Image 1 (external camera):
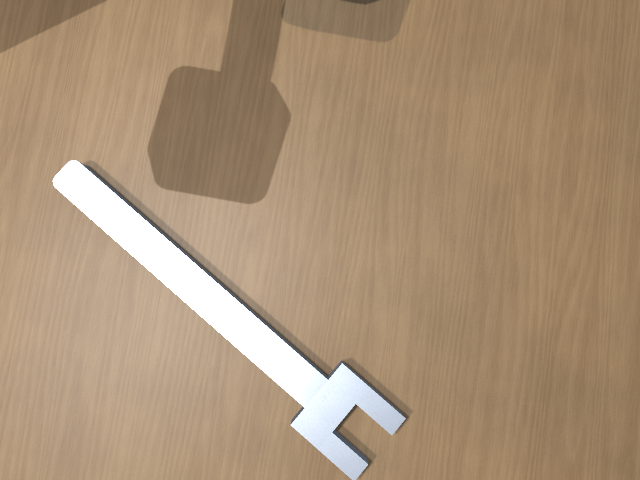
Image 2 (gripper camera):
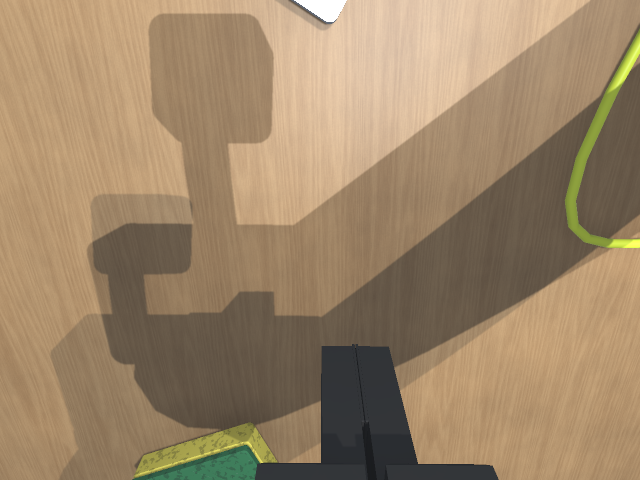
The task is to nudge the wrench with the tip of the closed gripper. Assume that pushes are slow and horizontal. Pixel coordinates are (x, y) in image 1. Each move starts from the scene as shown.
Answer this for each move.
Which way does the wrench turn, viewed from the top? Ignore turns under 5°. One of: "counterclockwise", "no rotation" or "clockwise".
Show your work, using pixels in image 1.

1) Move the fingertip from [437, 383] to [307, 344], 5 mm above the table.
Center of mass: [233, 318]
Looking along the push, its line passes 1 mm left of the center of mass.
That leaves almost no lever to turn it.
Answer: no rotation

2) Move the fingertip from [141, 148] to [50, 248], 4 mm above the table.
Center of mass: [233, 318]
Looking along the push, its line passes 81 mm right of the center of mass.
Pushing on the right turns it counterclockwise.
Answer: counterclockwise

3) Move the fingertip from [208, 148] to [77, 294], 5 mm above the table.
Center of mass: [233, 318]
Looking along the push, its line passes 58 mm right of the center of mass.
Pushing on the right turns it counterclockwise.
Answer: counterclockwise

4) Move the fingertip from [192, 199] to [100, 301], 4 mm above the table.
Center of mass: [233, 318]
Looking along the push, its line passes 48 mm right of the center of mass.
Pushing on the right turns it counterclockwise.
Answer: counterclockwise

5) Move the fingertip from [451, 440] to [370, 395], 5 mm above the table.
Center of mass: [233, 318]
The line of the push goes through the center of mass.
That leaves almost no lever to turn it.
Answer: no rotation
